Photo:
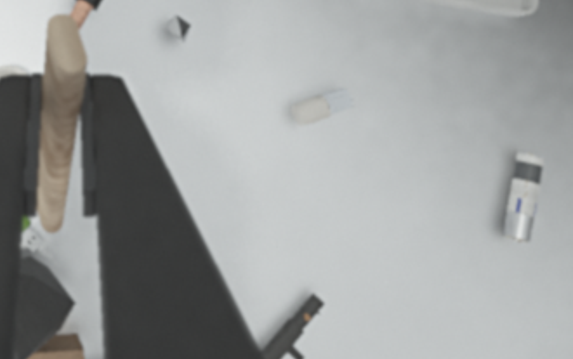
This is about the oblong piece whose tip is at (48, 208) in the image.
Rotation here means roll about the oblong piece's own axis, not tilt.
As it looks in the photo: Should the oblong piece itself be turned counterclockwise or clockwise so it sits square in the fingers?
Clockwise
